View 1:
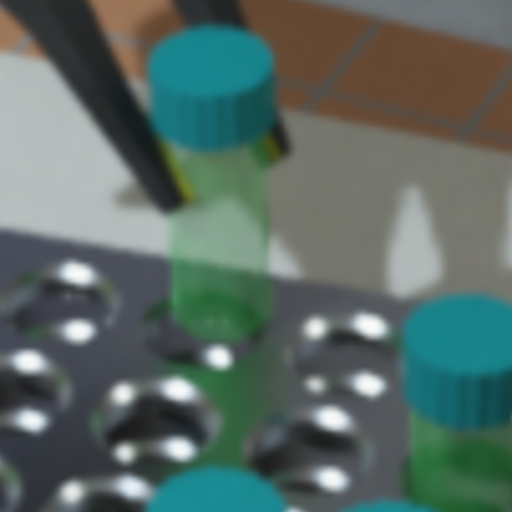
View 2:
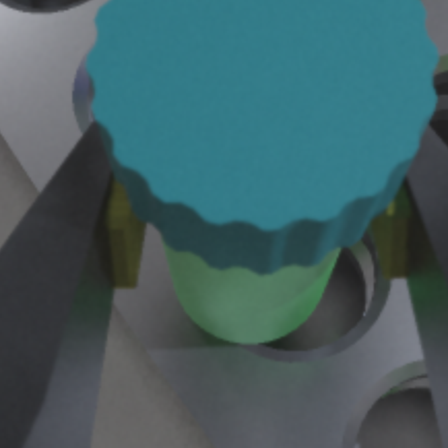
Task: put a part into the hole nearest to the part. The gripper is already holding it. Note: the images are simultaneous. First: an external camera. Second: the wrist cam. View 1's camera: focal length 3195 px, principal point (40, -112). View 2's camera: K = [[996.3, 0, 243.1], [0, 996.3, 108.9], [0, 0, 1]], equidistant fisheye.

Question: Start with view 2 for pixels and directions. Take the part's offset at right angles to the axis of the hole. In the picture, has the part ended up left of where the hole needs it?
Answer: Yes

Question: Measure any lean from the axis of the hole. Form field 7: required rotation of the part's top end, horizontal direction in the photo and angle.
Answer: Left, 2°

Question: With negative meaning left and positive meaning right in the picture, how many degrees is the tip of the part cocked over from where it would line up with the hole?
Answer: -2°

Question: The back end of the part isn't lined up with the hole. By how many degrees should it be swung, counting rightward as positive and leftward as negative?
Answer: -2°
